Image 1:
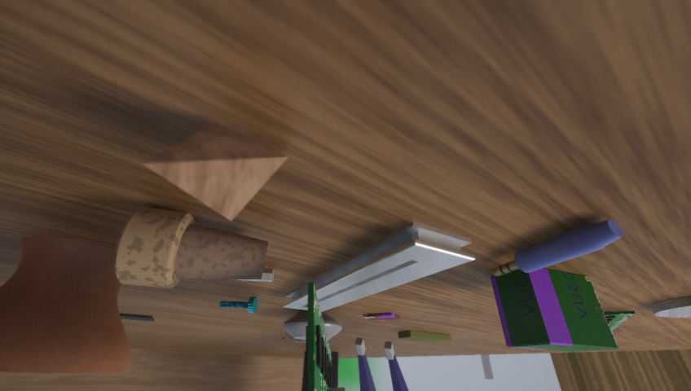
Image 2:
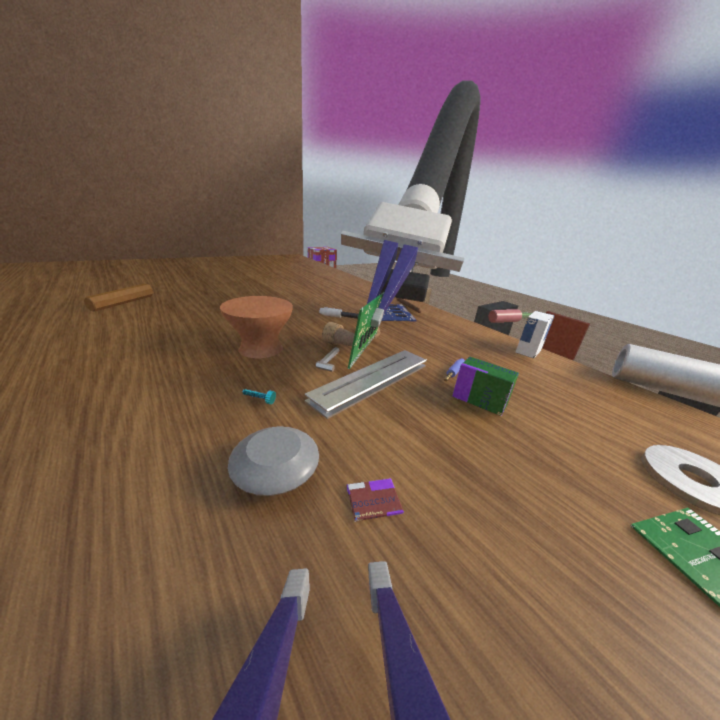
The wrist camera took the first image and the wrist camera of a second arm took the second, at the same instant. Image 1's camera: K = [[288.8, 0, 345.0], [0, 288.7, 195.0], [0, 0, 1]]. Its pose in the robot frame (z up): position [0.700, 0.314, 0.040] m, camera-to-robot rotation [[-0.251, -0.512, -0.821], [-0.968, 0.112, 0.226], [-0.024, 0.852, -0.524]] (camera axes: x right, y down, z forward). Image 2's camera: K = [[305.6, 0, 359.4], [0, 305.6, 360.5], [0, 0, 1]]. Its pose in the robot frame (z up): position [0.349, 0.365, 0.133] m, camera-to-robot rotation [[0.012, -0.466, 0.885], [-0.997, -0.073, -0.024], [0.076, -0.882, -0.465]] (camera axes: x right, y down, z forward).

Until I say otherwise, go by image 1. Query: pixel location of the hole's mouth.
[344, 290]
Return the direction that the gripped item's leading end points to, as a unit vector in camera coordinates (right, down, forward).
[-0.08, -0.78, 0.62]
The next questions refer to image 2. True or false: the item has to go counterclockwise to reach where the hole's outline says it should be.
False.
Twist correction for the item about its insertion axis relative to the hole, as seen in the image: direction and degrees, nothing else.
clockwise 29.6°
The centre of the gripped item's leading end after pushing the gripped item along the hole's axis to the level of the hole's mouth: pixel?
[362, 366]
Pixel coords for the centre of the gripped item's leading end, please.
[364, 348]
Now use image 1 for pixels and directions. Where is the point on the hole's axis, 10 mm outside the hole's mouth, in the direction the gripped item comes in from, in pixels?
[343, 313]
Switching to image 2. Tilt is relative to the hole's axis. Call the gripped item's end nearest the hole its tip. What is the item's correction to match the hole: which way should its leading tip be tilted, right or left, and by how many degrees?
Right, 7.0 degrees
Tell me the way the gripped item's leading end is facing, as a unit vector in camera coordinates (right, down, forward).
[-0.20, 0.90, 0.38]
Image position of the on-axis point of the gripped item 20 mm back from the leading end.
[369, 325]
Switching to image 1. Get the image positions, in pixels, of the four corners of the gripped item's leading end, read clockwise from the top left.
[308, 285], [314, 285], [330, 350], [327, 350]
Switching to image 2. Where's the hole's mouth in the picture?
[369, 373]
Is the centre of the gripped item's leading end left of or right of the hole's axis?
left
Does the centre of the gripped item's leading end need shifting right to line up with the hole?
yes
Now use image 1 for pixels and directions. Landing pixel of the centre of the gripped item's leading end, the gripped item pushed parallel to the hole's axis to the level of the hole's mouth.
[325, 284]
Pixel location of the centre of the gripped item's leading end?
[323, 328]
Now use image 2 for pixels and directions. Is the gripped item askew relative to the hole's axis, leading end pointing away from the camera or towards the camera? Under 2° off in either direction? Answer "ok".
towards
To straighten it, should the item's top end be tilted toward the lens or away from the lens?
Toward the lens, 5.6 degrees.
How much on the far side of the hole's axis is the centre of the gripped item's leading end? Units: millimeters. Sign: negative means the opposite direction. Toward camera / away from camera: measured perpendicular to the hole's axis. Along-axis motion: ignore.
10.3
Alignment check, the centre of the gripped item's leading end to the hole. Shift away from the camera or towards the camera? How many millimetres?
10.3 mm towards
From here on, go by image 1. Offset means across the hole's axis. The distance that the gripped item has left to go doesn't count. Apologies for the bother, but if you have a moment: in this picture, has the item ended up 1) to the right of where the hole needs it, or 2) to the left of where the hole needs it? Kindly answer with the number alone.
2
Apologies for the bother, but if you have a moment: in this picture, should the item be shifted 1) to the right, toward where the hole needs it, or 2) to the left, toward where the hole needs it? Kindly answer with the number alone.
1
